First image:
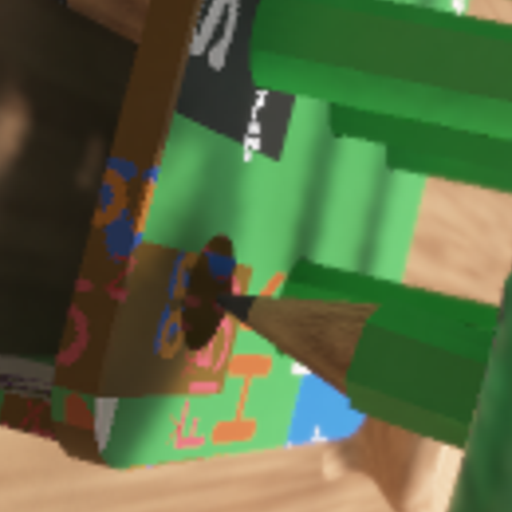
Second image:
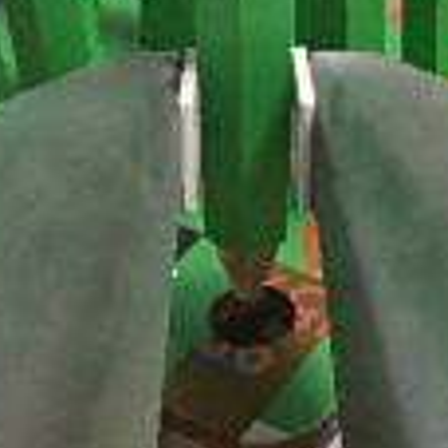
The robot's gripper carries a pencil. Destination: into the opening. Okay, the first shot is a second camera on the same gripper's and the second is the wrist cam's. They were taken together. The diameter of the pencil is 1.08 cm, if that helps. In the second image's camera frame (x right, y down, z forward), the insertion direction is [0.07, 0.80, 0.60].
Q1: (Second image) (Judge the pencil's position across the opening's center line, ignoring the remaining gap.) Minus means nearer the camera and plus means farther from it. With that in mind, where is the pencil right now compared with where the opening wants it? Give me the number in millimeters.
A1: -1 mm
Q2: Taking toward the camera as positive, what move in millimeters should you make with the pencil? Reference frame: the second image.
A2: -1 mm
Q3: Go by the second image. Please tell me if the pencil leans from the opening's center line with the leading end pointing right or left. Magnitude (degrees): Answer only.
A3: 3.8° left
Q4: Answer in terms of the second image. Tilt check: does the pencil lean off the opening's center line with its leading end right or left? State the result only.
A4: left
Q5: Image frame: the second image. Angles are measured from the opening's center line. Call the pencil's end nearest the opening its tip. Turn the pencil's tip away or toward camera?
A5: toward
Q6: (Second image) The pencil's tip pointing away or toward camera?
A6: away
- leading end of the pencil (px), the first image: (218, 298)
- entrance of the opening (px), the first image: (209, 292)
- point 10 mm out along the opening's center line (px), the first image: (307, 316)
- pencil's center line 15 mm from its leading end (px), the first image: (362, 350)
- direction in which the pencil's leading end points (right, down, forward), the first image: [-0.93, -0.31, 0.21]
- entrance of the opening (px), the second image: (252, 315)
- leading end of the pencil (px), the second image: (247, 313)
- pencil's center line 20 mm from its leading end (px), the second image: (247, 195)
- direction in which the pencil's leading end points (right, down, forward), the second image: [0.00, 0.75, 0.66]
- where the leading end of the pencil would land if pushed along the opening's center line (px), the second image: (248, 321)
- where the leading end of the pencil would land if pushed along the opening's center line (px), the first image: (203, 295)
